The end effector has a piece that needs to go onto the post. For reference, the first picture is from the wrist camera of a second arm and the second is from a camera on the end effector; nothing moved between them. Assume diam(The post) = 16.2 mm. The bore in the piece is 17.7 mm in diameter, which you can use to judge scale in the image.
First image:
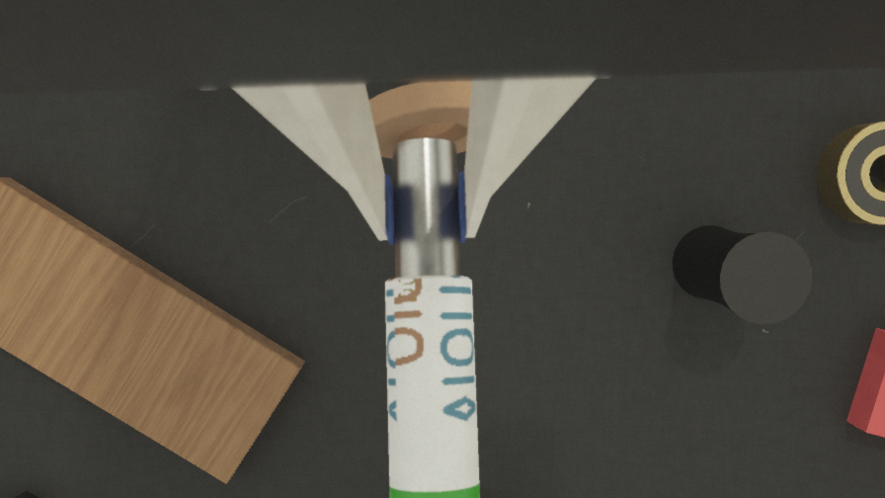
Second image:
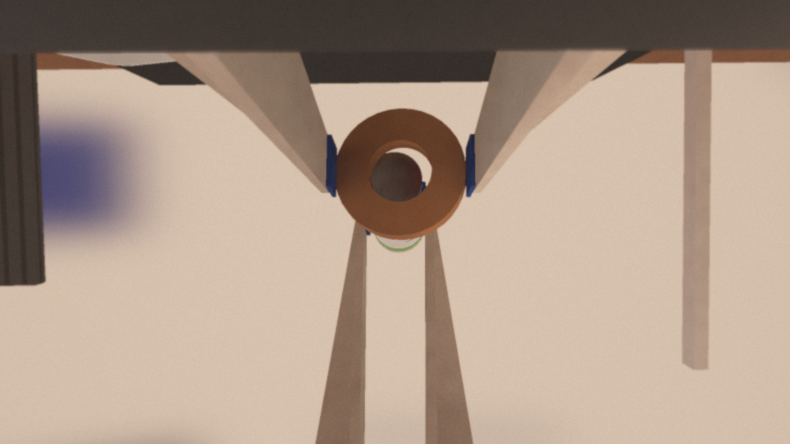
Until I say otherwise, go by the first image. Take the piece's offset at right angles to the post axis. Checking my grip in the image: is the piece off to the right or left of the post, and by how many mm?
Right, 2.3 mm
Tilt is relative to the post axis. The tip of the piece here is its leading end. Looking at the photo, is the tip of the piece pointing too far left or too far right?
It's pointing too far right.
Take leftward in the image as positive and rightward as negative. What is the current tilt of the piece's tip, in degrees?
-6°
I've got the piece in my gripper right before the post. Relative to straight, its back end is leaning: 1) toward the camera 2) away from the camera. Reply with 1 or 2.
2
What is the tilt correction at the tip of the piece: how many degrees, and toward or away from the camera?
4° away from the camera
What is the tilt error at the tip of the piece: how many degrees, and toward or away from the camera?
4° toward the camera
